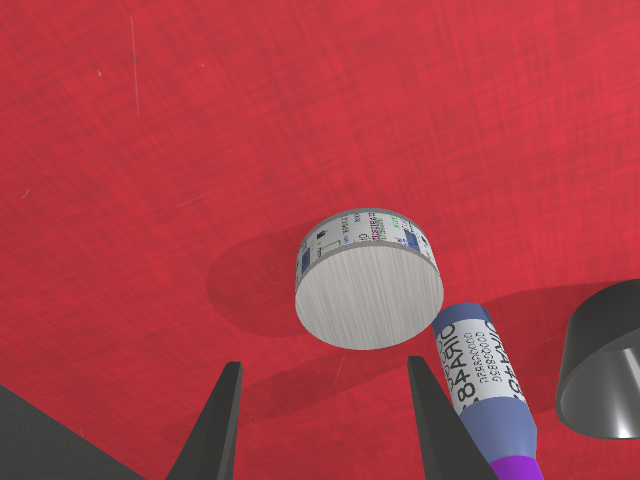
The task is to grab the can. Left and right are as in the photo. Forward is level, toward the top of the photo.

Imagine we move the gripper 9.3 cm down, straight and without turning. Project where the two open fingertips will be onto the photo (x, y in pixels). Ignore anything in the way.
[265, 194] and [372, 190]

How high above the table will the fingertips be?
3.9 cm

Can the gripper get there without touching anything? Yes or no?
Yes

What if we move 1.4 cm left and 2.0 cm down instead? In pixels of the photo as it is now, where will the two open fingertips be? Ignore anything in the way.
[207, 315] and [356, 310]
